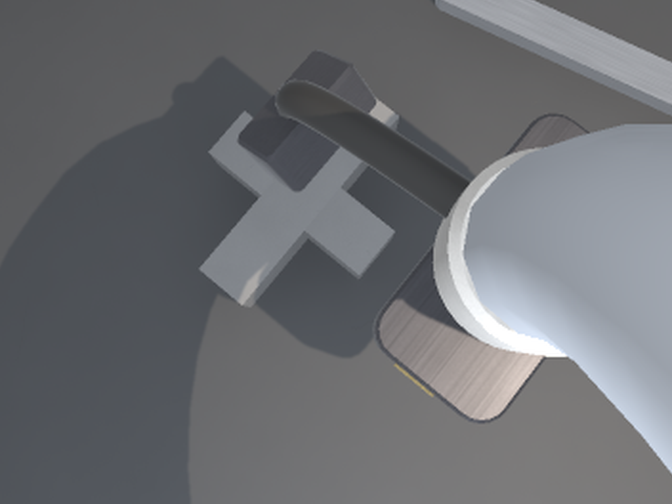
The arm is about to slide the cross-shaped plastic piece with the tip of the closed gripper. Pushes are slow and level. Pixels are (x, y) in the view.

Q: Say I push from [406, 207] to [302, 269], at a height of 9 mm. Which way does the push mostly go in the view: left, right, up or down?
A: left

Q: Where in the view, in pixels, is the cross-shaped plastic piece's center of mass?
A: [302, 196]

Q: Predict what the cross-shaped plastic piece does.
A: It slides, and turns clockwise by about 45° (seen from above).
